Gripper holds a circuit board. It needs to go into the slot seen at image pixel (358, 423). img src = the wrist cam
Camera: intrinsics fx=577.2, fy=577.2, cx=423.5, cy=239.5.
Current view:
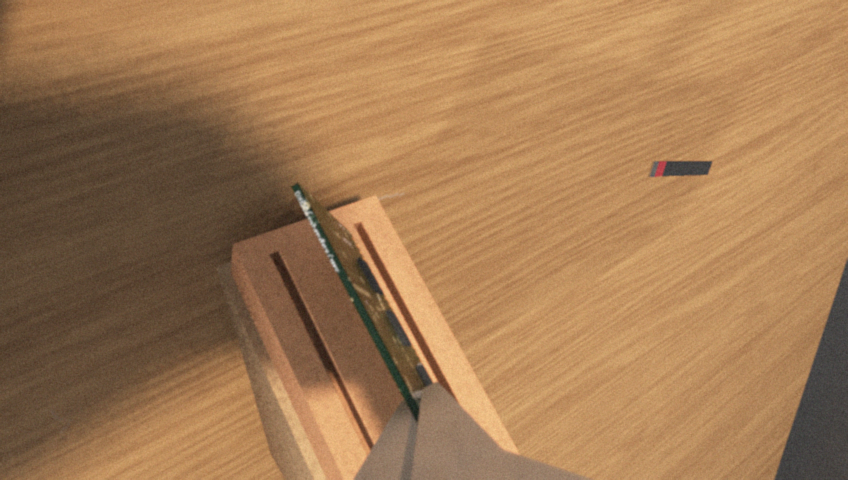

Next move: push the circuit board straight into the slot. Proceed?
Not yet. Tilt the circuit board's rear end 25 degrees right and 13 degrees toward the top of the picture, pivoting on its leading end. Shift the circuit board 18.2 mm left and 7.2 mm toward the bottom of the picture. Then slide it straight in.
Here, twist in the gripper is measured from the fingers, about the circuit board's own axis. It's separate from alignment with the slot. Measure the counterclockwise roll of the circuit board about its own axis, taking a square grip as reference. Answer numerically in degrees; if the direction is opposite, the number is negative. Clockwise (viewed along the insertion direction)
1
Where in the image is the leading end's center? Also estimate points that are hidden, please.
[436, 394]
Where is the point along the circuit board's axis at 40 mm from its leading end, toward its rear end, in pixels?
[411, 401]
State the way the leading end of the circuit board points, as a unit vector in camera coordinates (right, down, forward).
[0.13, 0.23, 0.97]
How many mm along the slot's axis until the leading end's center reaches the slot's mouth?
Can't tell exactly when looking along the axis: about 0 to 8 mm. A look from the side would help.
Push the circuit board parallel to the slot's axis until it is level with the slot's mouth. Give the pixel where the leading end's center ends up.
[431, 397]
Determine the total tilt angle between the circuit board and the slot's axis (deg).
29 degrees
